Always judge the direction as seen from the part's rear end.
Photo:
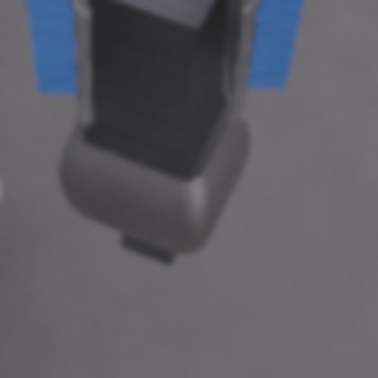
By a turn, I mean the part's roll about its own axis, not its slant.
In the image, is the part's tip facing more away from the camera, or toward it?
Away

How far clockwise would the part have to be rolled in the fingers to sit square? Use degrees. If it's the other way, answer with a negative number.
-26.7

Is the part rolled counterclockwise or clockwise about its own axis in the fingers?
Clockwise
